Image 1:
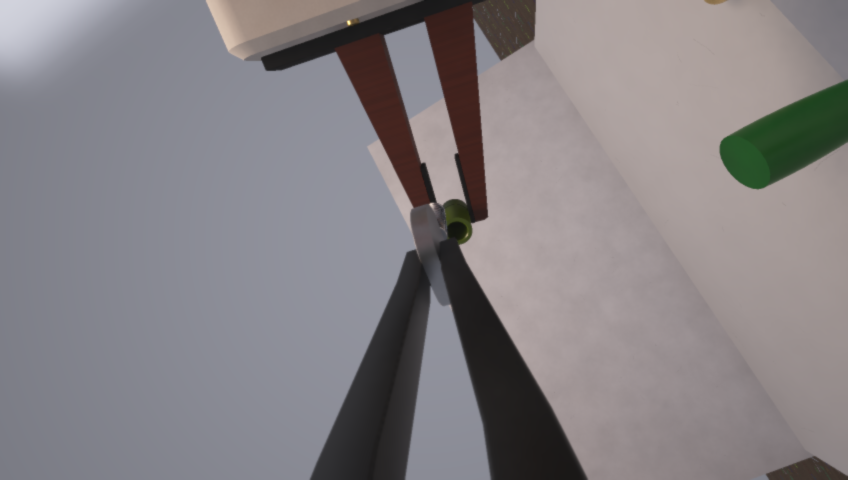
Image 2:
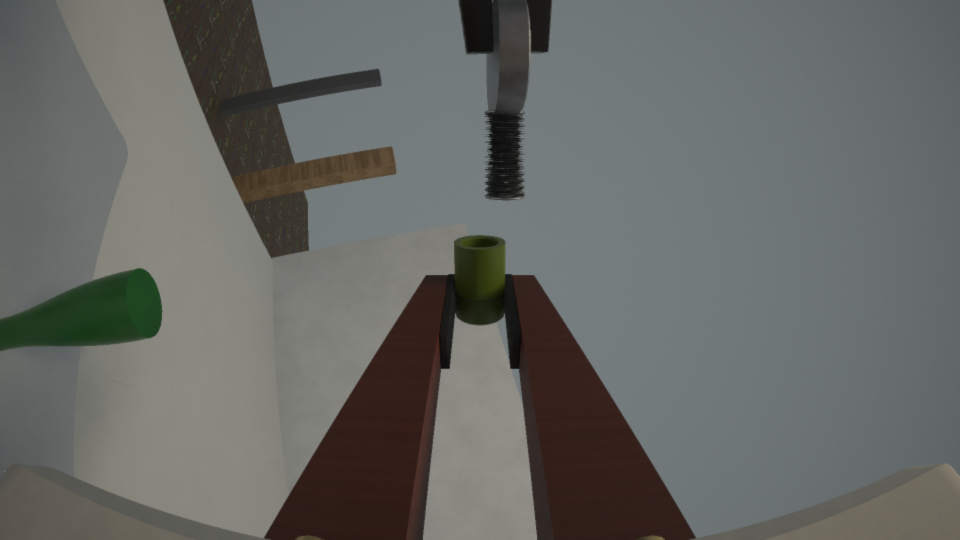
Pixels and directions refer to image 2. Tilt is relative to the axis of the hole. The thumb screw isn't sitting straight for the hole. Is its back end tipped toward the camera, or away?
Away
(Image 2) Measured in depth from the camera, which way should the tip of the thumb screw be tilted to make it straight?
Away from the camera
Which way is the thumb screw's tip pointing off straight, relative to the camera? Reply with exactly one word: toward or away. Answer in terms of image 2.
toward
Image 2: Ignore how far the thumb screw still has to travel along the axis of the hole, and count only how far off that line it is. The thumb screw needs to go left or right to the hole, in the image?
Left
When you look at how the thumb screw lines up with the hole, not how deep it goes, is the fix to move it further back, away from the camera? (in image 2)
Yes
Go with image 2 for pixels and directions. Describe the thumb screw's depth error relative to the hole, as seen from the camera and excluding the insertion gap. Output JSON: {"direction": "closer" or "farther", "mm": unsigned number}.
{"direction": "closer", "mm": 20.7}
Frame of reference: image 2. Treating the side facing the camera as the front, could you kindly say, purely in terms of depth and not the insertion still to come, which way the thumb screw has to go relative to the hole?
Toward the back
